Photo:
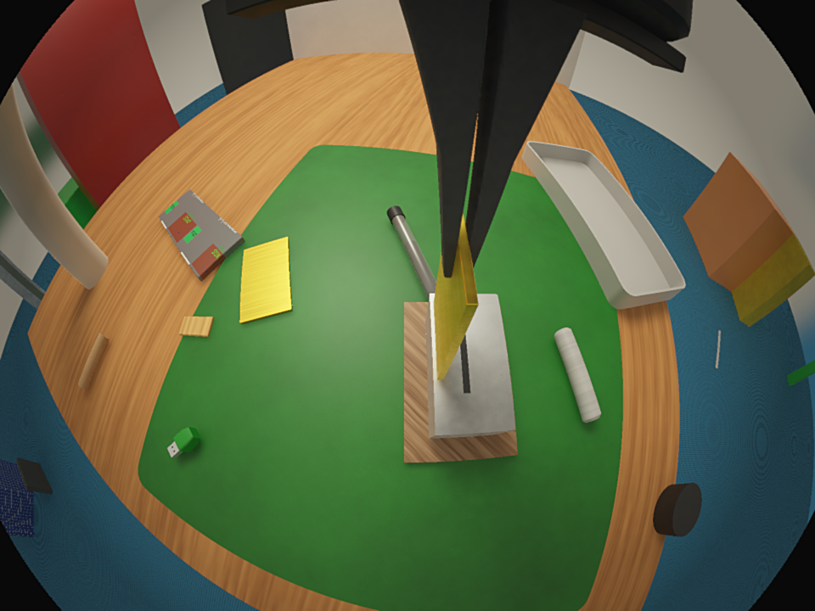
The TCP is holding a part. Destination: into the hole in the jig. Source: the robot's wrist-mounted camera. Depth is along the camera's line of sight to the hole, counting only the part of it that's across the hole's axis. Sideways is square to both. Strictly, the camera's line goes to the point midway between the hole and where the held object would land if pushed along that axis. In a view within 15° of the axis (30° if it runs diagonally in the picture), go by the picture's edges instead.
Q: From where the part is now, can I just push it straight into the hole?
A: No. Move the part 15 mm right and 1 mm towards the camera. Then slide it straight in.
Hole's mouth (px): [463, 351]
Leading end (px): [438, 339]
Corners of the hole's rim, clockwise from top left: [457, 313], [463, 313], [470, 393], [463, 393]
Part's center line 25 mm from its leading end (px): [443, 317]
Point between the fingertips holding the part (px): [455, 272]
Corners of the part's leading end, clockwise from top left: [433, 302], [438, 302], [443, 379], [436, 380]
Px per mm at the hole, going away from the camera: 1.8
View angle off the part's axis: 23°
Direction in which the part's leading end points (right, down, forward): [0.00, 0.47, 0.88]
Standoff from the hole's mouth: 0 mm
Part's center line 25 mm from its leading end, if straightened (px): [444, 317]
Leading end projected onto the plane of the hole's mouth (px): [438, 339]
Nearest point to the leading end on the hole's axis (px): [464, 351]
